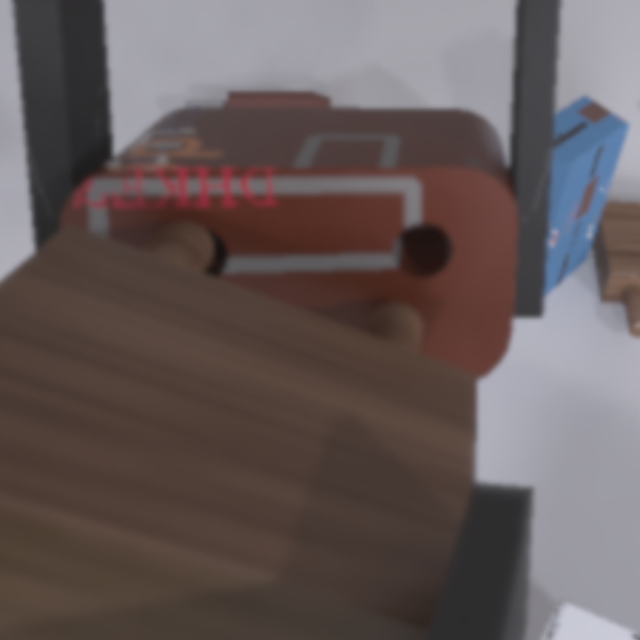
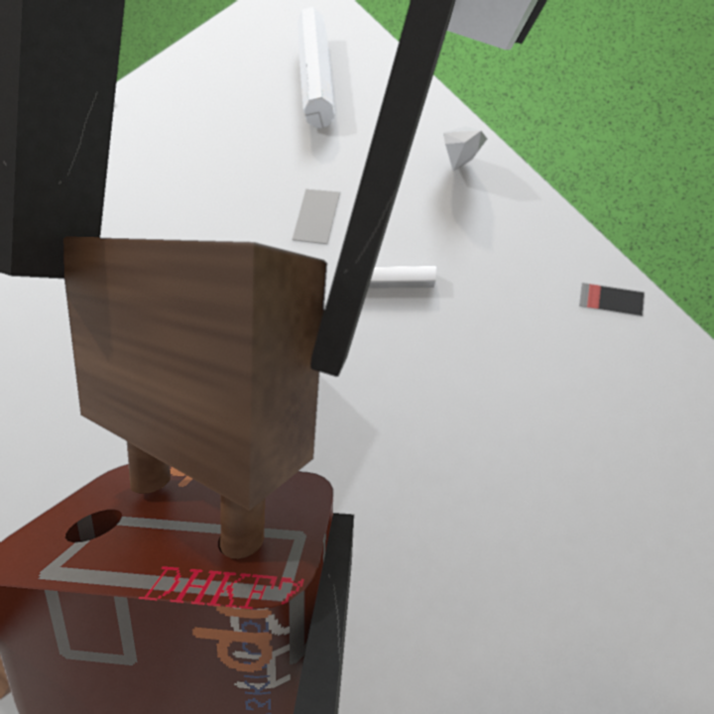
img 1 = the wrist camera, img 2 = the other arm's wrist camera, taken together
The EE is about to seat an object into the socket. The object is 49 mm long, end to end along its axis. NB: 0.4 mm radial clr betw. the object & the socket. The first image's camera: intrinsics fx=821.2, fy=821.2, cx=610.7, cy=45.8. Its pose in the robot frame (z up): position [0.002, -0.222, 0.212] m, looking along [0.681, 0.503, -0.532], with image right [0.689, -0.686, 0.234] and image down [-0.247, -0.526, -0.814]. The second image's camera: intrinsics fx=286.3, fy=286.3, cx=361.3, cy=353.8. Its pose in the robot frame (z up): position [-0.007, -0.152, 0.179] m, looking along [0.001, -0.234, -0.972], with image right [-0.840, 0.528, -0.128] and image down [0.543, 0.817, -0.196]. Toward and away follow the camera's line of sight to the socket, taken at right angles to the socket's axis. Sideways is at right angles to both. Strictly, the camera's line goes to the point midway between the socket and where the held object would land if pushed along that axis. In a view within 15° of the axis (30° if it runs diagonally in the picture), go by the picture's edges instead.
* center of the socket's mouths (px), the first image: (312, 253)
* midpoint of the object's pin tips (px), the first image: (293, 286)
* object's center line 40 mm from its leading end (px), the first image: (176, 528)
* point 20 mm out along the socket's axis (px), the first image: (282, 337)
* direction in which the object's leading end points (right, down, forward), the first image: [-0.14, -0.20, 0.97]
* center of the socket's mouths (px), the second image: (167, 530)
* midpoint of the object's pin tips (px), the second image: (192, 510)
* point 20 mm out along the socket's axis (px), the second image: (156, 431)
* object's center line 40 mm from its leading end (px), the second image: (185, 306)
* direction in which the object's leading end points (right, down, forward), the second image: [-0.10, 0.97, 0.22]
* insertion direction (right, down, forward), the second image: [-0.05, 0.98, 0.21]
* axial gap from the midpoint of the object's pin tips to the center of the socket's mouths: 1 mm
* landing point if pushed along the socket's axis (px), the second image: (192, 514)
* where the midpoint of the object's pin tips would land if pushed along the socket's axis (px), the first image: (294, 283)

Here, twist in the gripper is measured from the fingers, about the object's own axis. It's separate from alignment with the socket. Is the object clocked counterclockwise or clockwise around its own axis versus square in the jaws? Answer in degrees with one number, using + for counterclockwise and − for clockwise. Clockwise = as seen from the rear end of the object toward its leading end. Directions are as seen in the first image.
-24

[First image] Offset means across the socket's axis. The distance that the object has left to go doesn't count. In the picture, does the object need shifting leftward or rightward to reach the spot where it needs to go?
It needs shifting rightward.

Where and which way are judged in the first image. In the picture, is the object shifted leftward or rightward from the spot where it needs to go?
It's shifted leftward.

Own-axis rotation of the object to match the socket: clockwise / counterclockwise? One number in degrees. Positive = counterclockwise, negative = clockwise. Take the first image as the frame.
24

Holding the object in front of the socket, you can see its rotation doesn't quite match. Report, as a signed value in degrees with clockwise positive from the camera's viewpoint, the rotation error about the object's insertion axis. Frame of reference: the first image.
+24 degrees

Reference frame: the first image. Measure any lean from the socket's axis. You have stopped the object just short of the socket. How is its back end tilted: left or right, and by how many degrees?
Left, 3°

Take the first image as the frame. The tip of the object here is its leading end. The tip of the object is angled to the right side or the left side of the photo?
It is angled to the right side.

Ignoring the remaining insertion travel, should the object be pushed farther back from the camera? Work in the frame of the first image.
No.

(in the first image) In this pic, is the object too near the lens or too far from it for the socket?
Too far

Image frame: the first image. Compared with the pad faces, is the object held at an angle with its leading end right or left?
left

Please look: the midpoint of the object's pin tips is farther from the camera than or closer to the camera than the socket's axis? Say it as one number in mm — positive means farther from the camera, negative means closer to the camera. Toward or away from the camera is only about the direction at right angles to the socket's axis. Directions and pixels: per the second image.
2

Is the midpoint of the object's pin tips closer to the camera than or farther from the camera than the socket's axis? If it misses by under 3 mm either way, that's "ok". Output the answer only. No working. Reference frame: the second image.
ok
